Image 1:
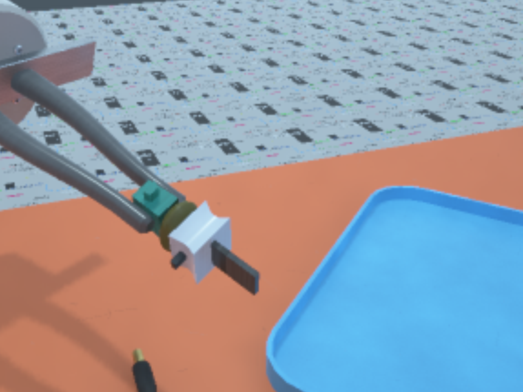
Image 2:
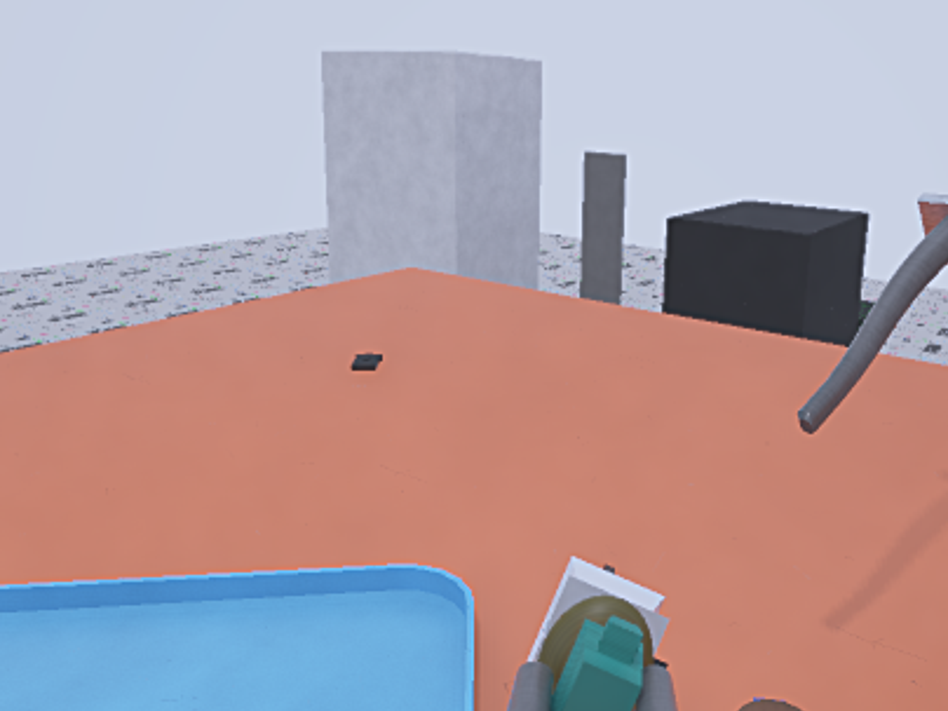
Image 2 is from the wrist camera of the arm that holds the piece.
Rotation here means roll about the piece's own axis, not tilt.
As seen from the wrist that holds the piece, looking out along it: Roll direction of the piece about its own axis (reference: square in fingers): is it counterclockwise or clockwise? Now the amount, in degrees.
Clockwise, 21°

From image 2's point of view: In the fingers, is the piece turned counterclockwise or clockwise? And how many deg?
Clockwise, 21°
